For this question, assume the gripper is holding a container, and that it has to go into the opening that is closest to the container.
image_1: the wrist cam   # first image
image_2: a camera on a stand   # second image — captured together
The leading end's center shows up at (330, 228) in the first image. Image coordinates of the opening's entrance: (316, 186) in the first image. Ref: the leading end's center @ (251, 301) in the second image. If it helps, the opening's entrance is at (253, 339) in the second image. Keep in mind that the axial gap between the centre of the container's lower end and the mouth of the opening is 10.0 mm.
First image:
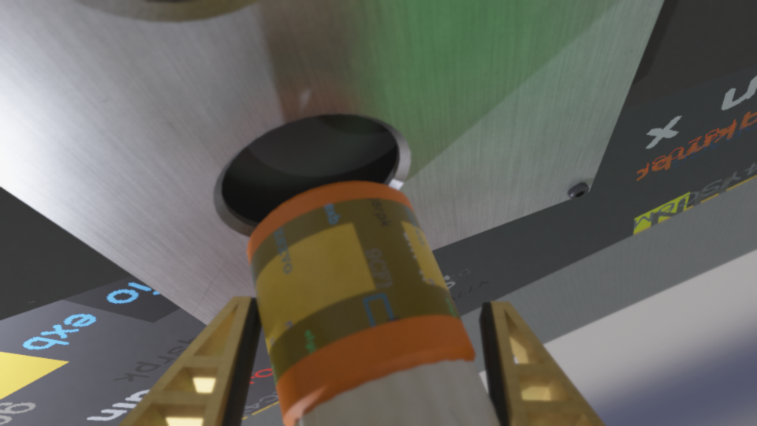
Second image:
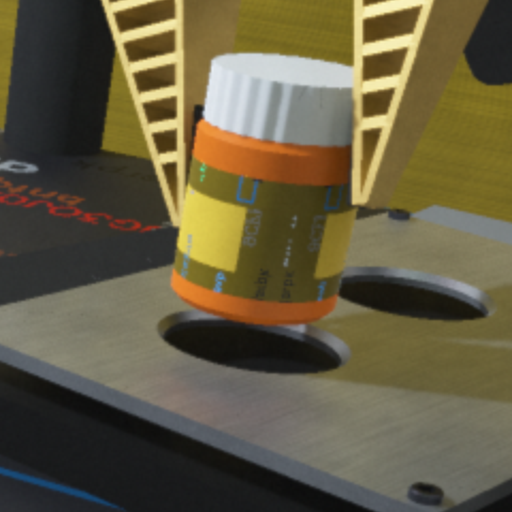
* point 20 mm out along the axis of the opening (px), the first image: (340, 258)
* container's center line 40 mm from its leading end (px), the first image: (385, 399)
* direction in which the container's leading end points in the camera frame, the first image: [-0.31, -0.80, 0.51]
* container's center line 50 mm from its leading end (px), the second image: (294, 80)
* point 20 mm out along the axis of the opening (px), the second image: (269, 257)
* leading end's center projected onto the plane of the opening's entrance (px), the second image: (243, 342)
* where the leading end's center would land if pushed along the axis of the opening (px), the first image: (319, 195)
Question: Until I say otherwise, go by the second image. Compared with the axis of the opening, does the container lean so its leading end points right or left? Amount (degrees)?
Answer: 0 deg
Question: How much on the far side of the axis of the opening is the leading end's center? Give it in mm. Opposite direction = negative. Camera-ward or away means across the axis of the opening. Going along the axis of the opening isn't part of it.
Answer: -3
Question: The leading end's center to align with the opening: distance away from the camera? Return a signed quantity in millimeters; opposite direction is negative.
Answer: +3
